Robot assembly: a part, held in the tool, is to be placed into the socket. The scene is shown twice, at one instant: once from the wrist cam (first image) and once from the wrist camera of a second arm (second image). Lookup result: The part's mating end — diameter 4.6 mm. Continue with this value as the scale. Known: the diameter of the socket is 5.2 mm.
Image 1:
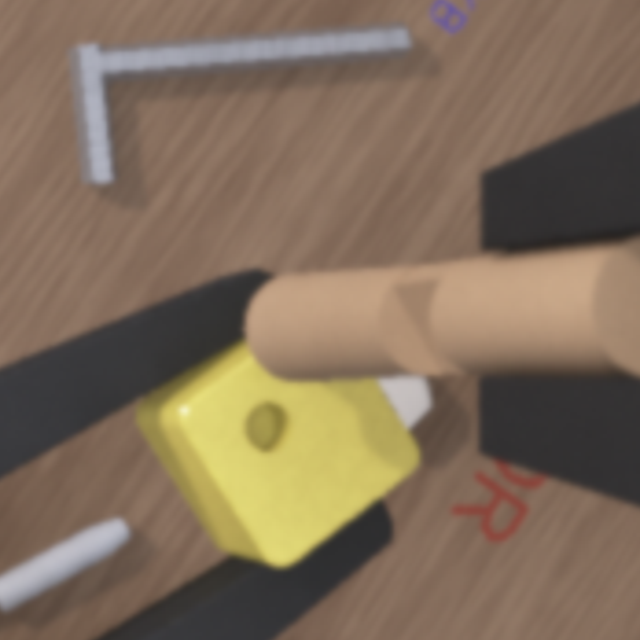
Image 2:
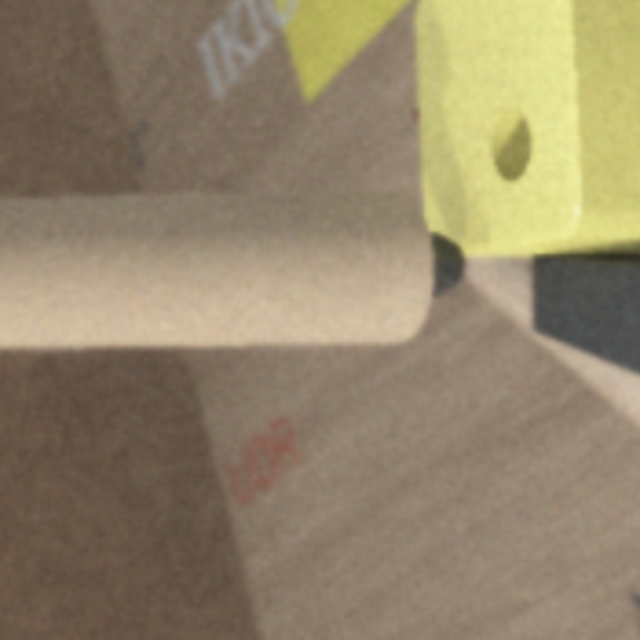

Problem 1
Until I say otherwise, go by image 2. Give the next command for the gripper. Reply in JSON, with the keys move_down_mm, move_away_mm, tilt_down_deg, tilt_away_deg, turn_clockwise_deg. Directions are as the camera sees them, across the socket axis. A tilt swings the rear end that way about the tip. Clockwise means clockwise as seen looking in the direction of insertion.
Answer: {"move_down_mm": -8.3, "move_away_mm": -5.3, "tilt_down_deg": 0, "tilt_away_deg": 0, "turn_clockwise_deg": 0}
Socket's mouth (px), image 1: (268, 427)
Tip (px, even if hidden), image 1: (279, 329)
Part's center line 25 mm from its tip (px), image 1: (379, 323)
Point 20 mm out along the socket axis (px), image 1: (345, 433)
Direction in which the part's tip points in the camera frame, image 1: [-0.33, 0.01, 0.94]
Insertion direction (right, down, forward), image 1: [-0.34, 0.00, 0.94]
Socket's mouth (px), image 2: (511, 145)
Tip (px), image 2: (454, 264)
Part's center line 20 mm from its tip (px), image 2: (196, 269)
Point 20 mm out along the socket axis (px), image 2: (249, 139)
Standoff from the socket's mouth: 1.4 mm
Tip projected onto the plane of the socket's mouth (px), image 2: (471, 264)
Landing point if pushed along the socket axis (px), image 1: (274, 330)

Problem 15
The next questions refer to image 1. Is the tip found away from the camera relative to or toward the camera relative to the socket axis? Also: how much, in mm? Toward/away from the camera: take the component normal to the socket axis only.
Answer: Away, 0.5 mm
